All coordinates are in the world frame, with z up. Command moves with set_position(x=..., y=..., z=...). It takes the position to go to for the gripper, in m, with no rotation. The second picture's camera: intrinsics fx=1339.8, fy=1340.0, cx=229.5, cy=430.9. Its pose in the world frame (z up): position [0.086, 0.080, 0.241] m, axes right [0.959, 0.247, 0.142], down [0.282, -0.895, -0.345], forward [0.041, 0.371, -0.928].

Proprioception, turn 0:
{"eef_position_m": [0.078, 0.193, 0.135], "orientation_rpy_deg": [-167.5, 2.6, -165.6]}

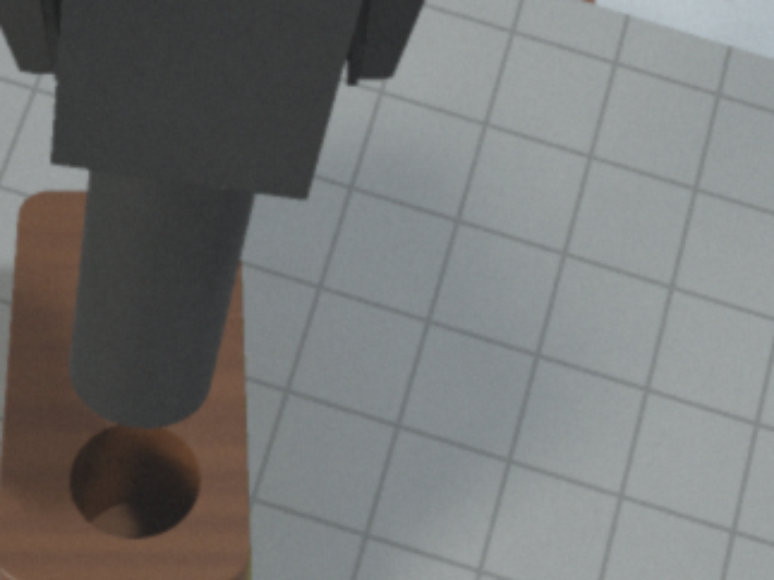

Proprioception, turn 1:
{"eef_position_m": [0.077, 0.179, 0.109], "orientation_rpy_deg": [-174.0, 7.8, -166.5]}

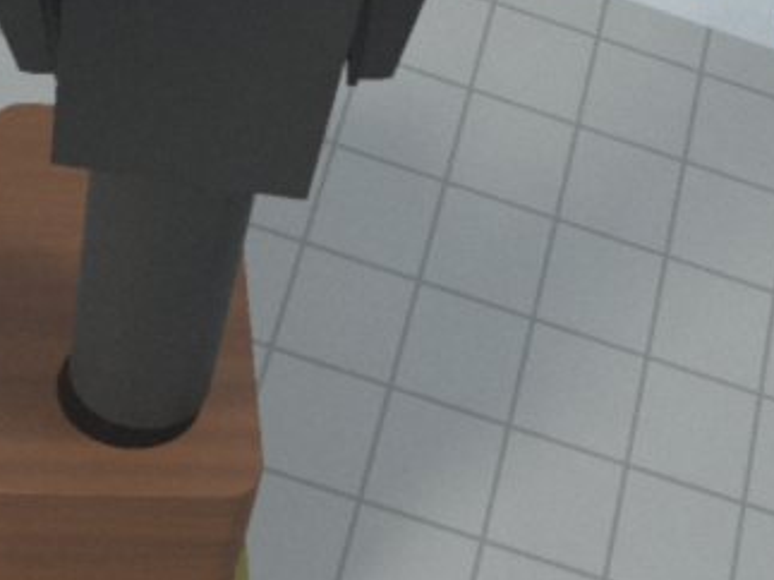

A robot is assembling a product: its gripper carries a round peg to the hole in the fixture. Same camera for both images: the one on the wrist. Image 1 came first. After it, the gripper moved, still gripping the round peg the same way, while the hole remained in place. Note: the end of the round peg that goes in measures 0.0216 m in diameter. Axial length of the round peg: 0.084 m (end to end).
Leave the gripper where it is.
set_position(x=0.077, y=0.179, z=0.109)
